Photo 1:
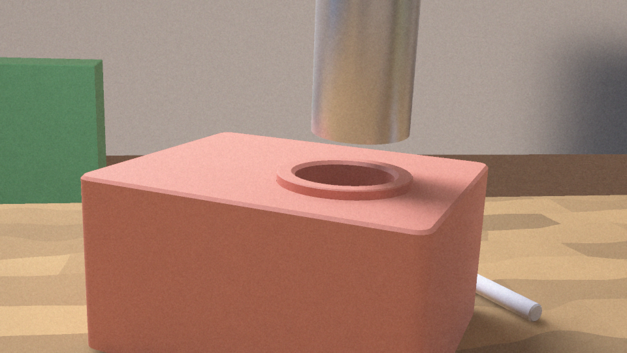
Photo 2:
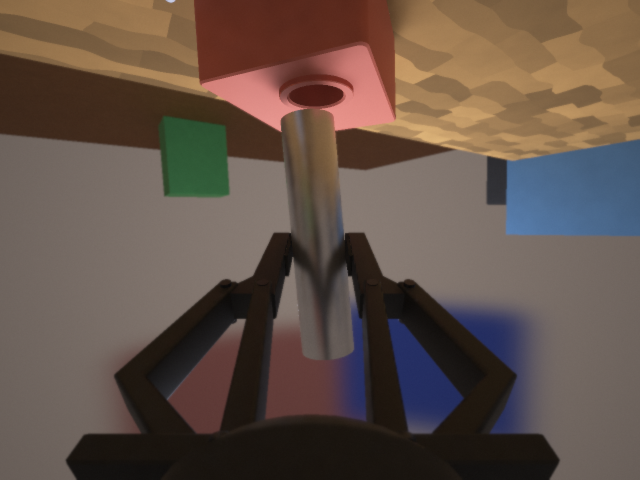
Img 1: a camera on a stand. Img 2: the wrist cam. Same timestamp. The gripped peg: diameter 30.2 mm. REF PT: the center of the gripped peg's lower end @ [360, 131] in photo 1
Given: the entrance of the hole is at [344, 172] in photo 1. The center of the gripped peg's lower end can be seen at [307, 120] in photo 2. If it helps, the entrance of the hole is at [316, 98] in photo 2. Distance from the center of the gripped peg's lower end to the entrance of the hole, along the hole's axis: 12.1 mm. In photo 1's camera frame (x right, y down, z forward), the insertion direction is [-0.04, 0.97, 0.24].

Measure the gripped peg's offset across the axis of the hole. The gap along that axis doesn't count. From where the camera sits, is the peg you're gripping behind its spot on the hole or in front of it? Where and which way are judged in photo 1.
Behind

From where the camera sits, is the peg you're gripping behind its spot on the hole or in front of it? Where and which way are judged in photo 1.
Behind

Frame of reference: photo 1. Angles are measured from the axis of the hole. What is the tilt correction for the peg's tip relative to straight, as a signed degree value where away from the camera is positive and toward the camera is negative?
-4°

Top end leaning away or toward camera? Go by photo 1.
toward
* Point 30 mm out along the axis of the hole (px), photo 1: [349, 73]
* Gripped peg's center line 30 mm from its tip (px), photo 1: [366, 31]
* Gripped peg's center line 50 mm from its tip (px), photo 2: [315, 209]
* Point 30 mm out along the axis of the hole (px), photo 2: [318, 152]
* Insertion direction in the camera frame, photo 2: [-0.04, -1.00, -0.09]
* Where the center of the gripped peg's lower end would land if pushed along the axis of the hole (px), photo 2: [306, 98]
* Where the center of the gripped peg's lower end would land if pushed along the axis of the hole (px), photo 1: [358, 169]

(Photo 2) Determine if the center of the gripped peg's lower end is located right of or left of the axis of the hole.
Left

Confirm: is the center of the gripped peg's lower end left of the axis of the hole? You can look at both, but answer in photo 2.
Yes
